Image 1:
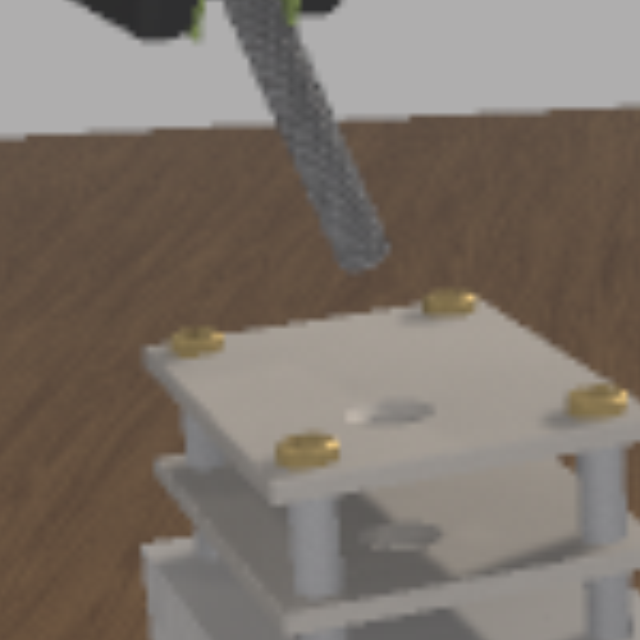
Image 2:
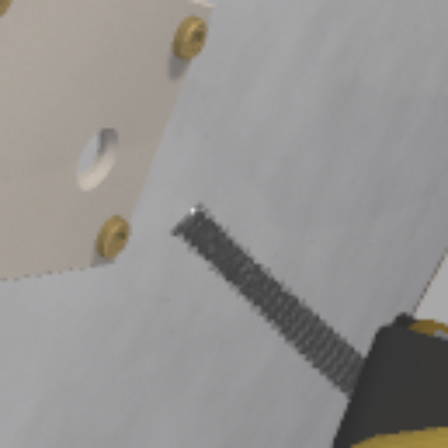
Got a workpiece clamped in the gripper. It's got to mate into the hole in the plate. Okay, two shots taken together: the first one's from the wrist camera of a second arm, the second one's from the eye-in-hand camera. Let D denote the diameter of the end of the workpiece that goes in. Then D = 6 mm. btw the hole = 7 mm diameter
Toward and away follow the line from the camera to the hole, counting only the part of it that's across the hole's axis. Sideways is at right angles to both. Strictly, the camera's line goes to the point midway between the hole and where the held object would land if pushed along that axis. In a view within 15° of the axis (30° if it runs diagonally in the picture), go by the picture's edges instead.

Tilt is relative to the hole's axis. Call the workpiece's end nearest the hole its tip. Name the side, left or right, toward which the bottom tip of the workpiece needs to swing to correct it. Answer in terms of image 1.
left
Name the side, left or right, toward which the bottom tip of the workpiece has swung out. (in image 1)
right
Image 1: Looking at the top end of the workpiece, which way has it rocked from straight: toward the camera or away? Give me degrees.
Toward the camera, 20°
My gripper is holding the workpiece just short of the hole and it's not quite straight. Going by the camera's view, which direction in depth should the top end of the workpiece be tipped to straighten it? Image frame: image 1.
Away from the camera
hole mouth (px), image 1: x=390, y=412
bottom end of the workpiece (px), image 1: x=364, y=255
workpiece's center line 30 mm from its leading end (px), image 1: x=263, y=25
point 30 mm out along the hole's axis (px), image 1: x=368, y=139
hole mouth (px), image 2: x=97, y=159
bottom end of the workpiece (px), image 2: x=185, y=217
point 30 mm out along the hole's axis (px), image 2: x=281, y=255
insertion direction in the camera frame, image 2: [-0.88, -0.37, 0.30]
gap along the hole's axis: 17 mm
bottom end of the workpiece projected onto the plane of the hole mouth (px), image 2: x=85, y=163
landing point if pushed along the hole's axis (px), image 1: x=376, y=407
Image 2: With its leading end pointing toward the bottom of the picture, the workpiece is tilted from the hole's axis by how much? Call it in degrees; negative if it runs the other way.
-17
